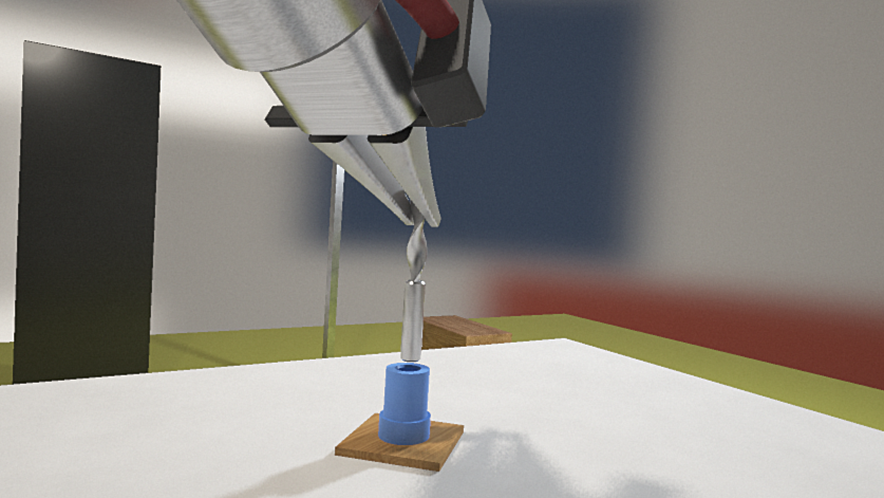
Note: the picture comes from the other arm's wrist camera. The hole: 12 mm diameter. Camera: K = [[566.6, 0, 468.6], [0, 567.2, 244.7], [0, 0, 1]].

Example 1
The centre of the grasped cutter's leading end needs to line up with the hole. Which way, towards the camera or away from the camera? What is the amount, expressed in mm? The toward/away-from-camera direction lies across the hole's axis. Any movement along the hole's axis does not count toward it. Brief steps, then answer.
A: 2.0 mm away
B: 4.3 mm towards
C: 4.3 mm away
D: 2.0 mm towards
Lower end at (410, 360), hole at (408, 368)
Gap along the axis ≈ 3.3 mm
Pushed straight in, it lands at (410, 366)
Its miss has a component of 2.0 px away from the camera
Scale that way ≈ 0.47 px/mm
Offset = 2.0 / 0.47 = 4.3 mm
Final answer: B
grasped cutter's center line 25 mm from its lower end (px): (413, 315)
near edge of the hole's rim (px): (407, 370)
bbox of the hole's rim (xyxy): [397, 365, 418, 370]
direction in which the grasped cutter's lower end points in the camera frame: [-0.06, 1.00, 0.04]
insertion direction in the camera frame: [-0.06, 1.00, 0.04]
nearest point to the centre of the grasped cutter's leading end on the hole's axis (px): (408, 362)
